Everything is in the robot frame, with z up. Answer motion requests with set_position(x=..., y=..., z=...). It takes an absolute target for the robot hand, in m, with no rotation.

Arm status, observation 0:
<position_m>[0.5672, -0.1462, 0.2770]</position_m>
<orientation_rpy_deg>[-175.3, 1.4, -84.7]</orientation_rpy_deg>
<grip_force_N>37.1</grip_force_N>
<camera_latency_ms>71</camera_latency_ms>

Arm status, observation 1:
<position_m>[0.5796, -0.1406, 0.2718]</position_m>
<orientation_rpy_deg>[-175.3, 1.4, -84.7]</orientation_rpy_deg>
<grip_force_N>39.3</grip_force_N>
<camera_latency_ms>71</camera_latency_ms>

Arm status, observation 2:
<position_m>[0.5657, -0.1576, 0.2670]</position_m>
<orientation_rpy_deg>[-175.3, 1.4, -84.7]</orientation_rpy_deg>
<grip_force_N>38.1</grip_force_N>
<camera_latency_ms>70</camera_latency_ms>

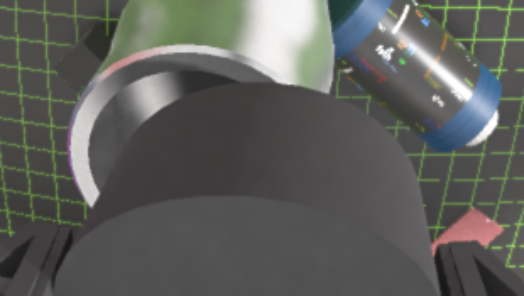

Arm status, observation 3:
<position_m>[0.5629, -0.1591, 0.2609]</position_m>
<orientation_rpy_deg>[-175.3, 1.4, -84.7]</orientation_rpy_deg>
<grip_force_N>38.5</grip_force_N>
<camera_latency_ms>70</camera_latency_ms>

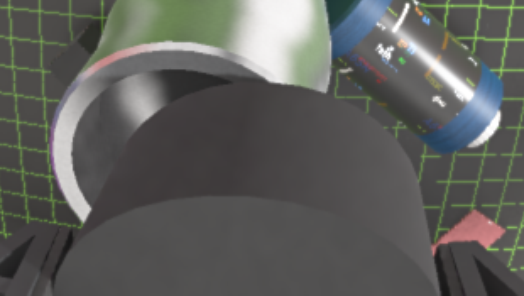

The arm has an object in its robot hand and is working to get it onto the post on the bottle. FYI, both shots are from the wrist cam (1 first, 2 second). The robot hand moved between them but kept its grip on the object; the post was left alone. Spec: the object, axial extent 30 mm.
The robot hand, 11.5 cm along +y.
set_position(x=0.5629, y=-0.0441, z=0.2609)
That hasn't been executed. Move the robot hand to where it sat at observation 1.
set_position(x=0.5796, y=-0.1406, z=0.2718)
